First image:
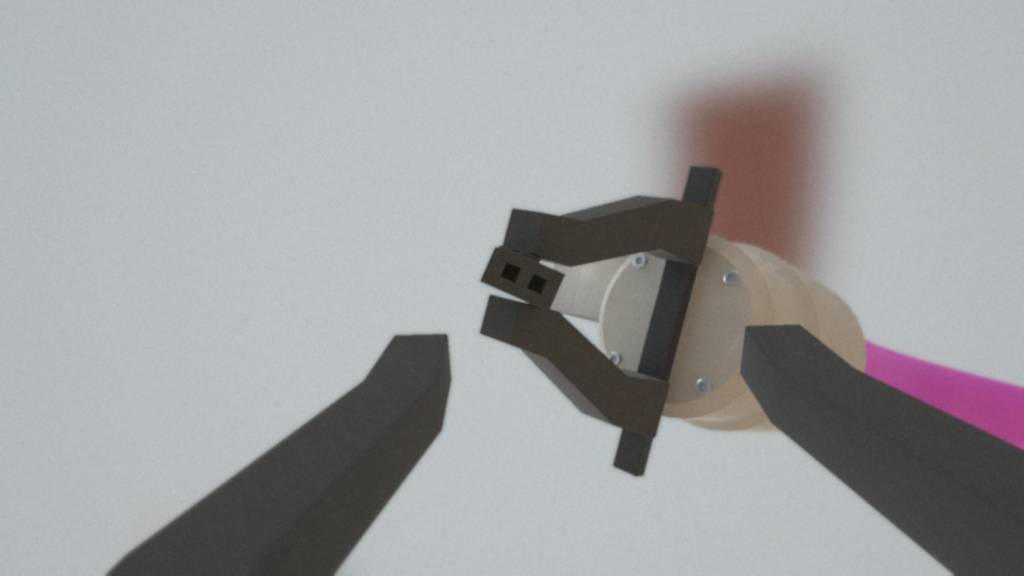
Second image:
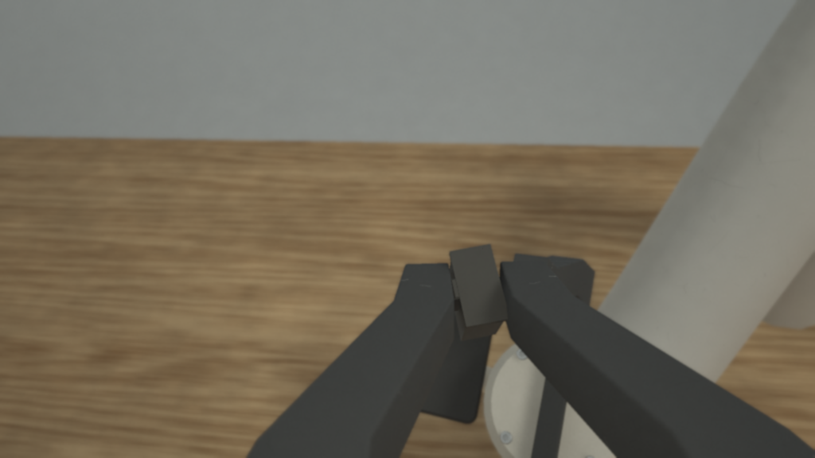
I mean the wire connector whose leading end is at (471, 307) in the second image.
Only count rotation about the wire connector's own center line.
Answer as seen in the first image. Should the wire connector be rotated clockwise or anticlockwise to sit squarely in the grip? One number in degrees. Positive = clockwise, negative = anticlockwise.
-9
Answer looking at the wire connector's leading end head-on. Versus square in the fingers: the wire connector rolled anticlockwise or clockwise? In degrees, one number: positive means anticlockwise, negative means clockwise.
-9
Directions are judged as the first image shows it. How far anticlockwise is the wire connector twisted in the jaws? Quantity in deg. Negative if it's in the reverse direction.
-9
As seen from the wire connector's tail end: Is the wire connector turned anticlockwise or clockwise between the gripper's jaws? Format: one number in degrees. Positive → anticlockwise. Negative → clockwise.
9
